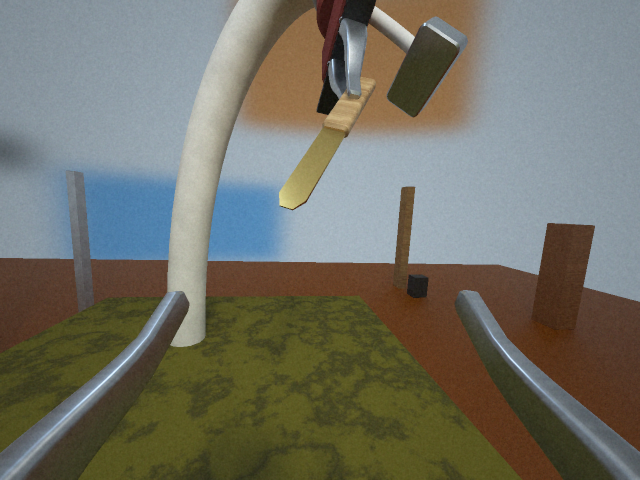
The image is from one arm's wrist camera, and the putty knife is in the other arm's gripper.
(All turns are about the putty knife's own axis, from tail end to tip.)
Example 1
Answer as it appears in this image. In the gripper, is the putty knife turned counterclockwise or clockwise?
Counterclockwise
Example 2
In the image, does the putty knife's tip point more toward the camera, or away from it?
Toward
